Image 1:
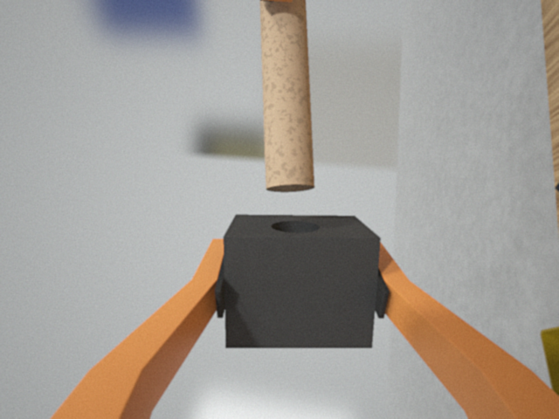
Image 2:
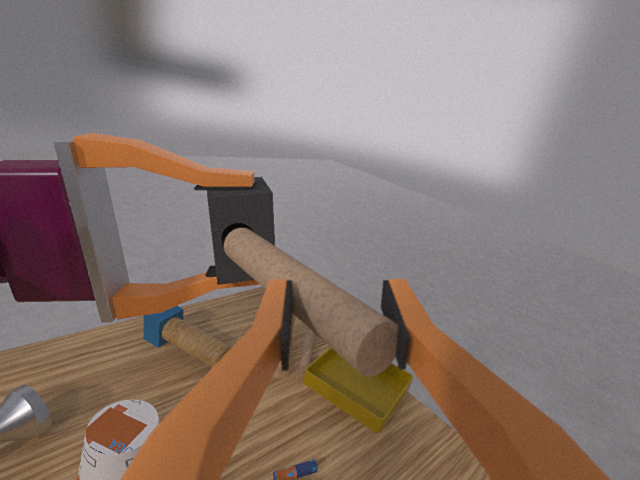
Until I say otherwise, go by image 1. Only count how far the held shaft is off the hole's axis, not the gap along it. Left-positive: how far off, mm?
2 mm
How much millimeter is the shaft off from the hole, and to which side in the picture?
2 mm to the left
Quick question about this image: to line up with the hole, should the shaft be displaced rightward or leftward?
It should be displaced rightward.
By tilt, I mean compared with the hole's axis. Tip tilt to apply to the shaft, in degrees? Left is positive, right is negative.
+4°
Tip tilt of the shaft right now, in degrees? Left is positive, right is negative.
-4°
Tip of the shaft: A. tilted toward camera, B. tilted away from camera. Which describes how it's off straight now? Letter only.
A
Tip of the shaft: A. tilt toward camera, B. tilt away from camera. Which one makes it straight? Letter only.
B
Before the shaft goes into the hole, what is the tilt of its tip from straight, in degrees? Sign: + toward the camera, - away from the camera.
+16°
